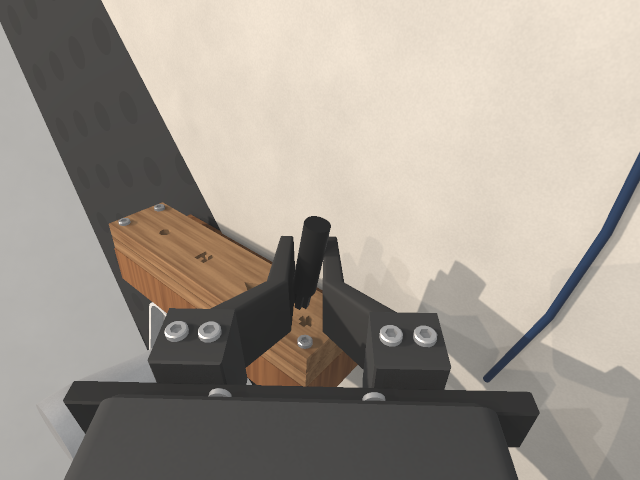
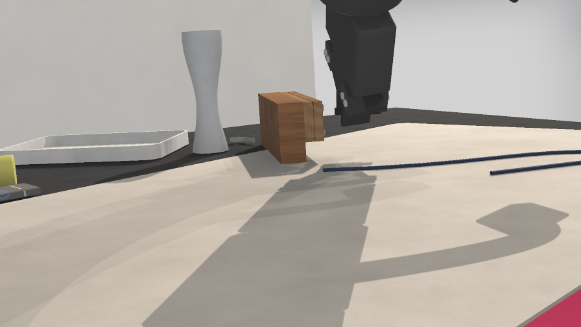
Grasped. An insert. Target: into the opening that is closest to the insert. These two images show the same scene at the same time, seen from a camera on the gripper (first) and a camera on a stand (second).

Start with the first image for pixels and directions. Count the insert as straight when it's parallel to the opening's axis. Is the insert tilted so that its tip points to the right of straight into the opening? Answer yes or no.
no

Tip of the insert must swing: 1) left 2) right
2

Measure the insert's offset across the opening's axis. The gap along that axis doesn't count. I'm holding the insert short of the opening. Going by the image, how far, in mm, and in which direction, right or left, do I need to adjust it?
2.3 mm, right

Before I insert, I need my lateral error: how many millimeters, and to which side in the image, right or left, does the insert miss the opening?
2.3 mm, left

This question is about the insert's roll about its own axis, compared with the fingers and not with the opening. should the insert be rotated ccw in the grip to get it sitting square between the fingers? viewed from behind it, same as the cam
yes

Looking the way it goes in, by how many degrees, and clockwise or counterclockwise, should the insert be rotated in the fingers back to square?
It should be rotated 25.4° counterclockwise back to square.

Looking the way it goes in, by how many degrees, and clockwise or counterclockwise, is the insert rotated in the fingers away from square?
It's rotated 25.4° clockwise away from square.

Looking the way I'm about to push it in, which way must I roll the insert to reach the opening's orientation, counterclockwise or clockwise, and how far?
Clockwise, 12.6°.

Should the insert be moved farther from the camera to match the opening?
Yes

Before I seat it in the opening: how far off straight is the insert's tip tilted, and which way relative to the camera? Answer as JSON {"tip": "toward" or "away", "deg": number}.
{"tip": "away", "deg": 5.3}
